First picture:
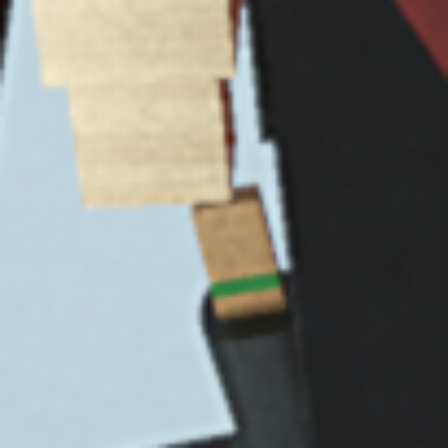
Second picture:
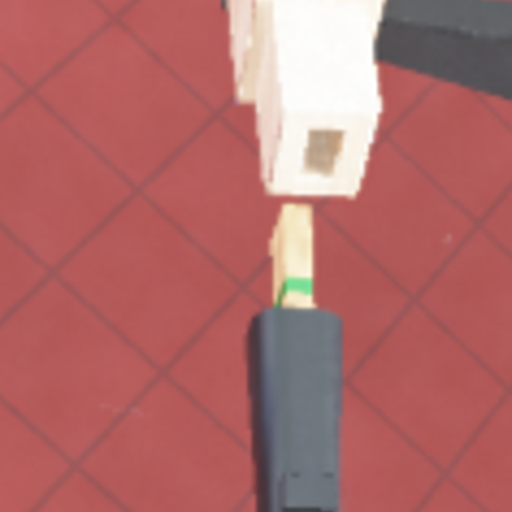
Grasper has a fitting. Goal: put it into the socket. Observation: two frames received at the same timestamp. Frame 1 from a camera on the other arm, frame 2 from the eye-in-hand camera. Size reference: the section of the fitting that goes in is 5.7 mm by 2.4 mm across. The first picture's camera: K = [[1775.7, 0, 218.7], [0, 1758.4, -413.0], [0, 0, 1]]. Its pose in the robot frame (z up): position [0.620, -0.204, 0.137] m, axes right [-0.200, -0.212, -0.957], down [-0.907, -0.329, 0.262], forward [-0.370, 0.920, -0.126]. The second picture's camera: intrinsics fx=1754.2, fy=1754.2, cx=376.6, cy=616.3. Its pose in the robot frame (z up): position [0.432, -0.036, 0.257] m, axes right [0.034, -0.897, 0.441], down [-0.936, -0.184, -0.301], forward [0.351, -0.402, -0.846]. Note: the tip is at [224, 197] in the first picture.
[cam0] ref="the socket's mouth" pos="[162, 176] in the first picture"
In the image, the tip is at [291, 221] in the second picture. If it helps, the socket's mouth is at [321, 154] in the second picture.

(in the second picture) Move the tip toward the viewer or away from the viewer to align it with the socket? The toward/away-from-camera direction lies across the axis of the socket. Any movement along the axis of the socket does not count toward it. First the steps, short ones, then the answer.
The second picture: tip at [291, 221], socket at [321, 154]
The first picture: tip at [224, 197], socket at [162, 176]
Let g be the gap along the axis, d the offset away from the second picture's camera, and s the offset to the right in the second picture
s ≈ -3.3 mm
In the second picture it looks 5.4 mm out along the axis: 0.77 g + 0.64 d + 0.01 s = 5.4
In the first picture it looks 4.9 mm across the axis (right is positive): 0.93 d - 0.38 s = 4.9
Solving: g = 3.8 mm, d = 3.9 mm
Answer: toward
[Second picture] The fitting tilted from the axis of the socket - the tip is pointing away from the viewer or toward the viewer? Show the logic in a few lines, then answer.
If it were straight, the fitting would be seen about 52° from end-on
It's seen about 58° from end-on
Its rear end leans 58 - 52 = 6° away from the viewer, so its tip points toward the viewer
Answer: toward
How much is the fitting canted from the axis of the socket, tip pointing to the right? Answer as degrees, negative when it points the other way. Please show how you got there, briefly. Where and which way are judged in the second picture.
Tip at [291, 221]
20 mm back along its center line: [295, 424]
If it were straight, that would be at [310, 411]
The difference has a component of 16.6 px to the left
At about 11.72 px/mm, that's 16.6 / 11.72 = 1.4 mm
Its rear end leans asin(1.4 / 20) = 4° that way, so its tip points to the right
Answer: 4
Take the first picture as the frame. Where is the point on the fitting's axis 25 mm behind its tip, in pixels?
[285, 432]
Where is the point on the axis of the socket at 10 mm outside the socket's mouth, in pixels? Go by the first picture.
[174, 280]
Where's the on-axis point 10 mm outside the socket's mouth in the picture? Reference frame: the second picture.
[331, 246]
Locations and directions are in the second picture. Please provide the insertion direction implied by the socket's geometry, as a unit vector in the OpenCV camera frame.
[-0.10, -0.90, 0.42]
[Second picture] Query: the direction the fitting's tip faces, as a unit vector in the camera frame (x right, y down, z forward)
[-0.04, -0.95, 0.32]
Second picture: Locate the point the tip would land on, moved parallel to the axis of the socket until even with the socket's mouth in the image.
[287, 187]
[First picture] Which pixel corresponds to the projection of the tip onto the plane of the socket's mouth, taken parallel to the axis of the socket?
[220, 157]
